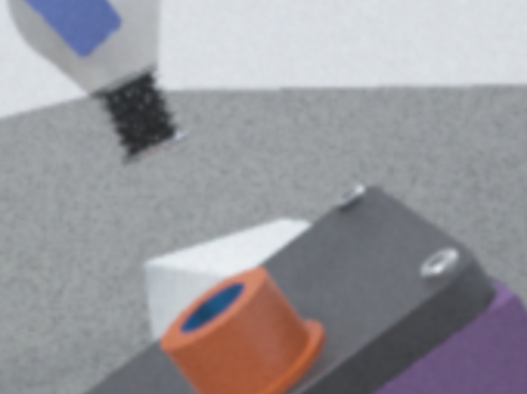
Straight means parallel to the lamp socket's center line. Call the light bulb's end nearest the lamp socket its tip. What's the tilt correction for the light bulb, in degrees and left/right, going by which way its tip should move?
13° right
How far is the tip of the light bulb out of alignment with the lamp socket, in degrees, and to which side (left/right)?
13 degrees, left
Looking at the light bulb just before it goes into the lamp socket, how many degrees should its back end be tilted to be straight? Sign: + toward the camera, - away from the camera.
+9°
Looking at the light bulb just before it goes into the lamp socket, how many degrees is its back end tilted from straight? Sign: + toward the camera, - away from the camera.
-9°
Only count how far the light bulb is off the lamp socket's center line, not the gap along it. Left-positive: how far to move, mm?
7.5 mm
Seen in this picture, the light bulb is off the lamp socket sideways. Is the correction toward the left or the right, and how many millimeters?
Toward the left, 7.5 mm
